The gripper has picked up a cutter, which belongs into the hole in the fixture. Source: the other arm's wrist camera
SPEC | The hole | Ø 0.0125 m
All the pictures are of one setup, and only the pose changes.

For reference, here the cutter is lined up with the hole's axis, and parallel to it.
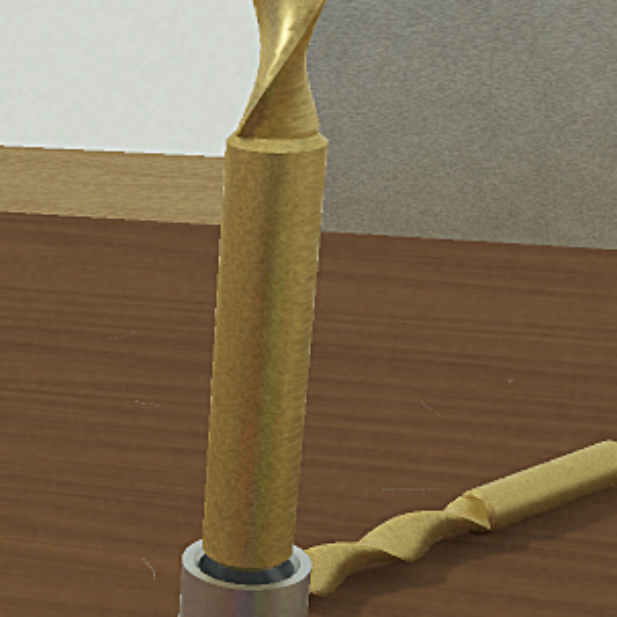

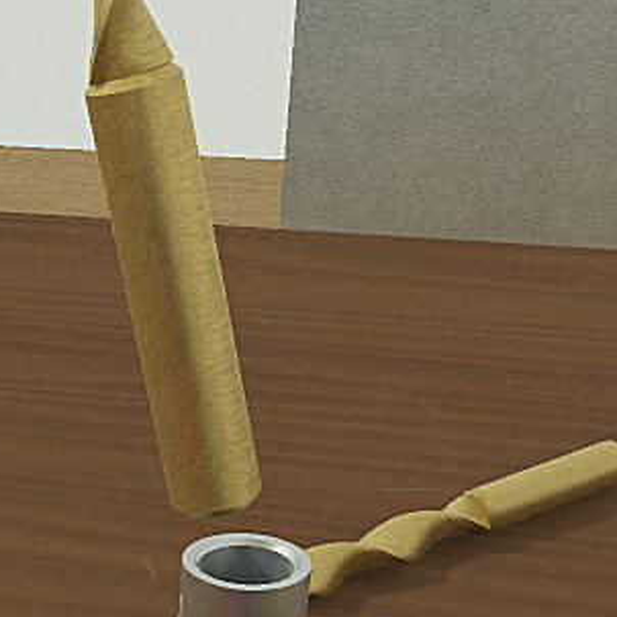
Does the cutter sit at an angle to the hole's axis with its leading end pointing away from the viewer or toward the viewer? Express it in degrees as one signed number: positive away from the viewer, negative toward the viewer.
-1.6
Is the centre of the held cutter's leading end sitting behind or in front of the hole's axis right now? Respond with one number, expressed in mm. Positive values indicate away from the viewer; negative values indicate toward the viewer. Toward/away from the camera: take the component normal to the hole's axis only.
-1.4
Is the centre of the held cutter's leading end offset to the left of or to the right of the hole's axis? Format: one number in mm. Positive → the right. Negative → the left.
-4.2
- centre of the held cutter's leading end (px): (217,502)
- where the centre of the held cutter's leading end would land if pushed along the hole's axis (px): (214,563)

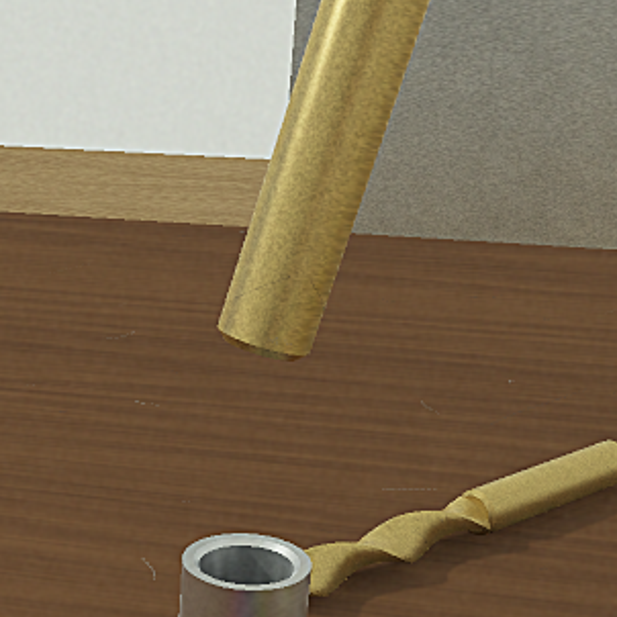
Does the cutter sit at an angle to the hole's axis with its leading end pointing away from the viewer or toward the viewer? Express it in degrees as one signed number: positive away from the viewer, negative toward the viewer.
-8.4
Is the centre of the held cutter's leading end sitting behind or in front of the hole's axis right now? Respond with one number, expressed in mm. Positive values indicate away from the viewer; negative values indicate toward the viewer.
0.0
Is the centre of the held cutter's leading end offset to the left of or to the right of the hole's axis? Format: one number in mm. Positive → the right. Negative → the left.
-0.2
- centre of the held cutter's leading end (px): (260,348)
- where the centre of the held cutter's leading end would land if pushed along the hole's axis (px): (245,560)
